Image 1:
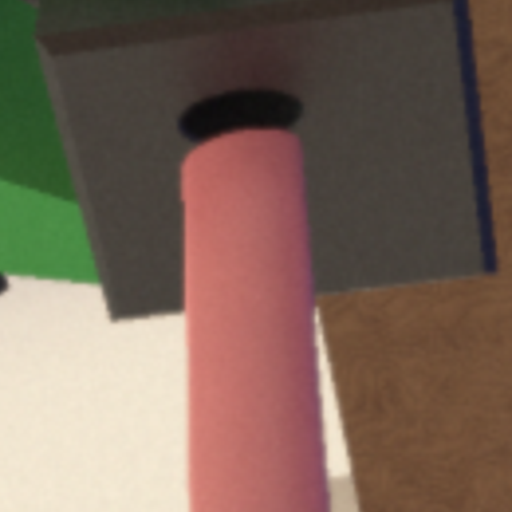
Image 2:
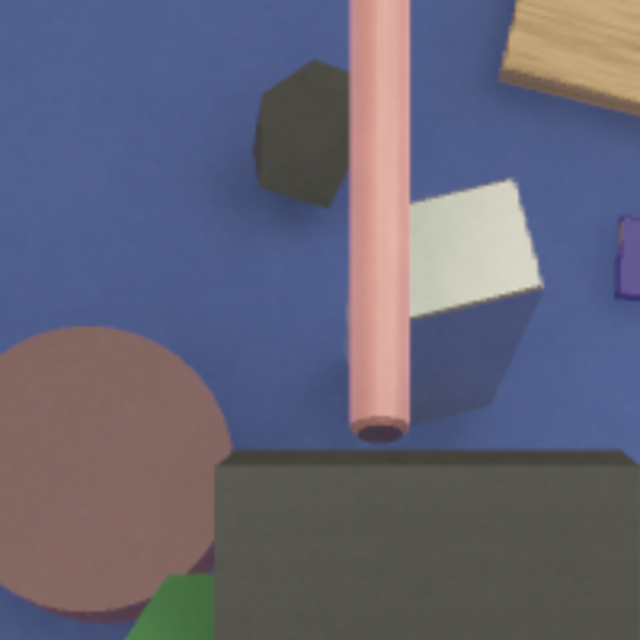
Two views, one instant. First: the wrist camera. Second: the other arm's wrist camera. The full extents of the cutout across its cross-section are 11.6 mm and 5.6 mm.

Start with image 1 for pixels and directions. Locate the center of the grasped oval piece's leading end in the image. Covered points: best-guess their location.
(242, 152)
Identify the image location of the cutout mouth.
(241, 118)
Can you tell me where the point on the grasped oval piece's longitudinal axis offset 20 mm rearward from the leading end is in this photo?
(248, 280)
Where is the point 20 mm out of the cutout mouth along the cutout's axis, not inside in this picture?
(238, 245)
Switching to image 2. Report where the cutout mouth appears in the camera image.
(361, 470)
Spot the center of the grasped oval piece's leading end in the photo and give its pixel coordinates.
(379, 434)
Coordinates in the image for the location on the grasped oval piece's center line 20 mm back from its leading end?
(379, 212)
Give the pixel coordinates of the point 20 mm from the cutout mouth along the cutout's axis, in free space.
(361, 245)
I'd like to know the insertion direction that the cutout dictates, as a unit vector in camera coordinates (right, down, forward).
[0.00, 1.00, -0.01]
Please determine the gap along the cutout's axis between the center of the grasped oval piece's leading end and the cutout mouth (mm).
3 mm
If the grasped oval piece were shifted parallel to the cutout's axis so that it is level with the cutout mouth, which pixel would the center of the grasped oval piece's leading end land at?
(379, 470)
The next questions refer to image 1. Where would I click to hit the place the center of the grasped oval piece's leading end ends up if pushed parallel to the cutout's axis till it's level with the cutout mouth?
(242, 133)
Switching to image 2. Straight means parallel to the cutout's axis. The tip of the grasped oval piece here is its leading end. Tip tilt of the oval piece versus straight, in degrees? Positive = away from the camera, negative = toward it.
-2°
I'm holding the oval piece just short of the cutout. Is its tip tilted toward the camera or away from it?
Toward the camera.
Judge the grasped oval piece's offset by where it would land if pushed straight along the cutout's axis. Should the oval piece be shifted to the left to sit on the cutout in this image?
Yes
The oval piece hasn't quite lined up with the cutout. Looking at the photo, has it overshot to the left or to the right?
It has overshot to the right.
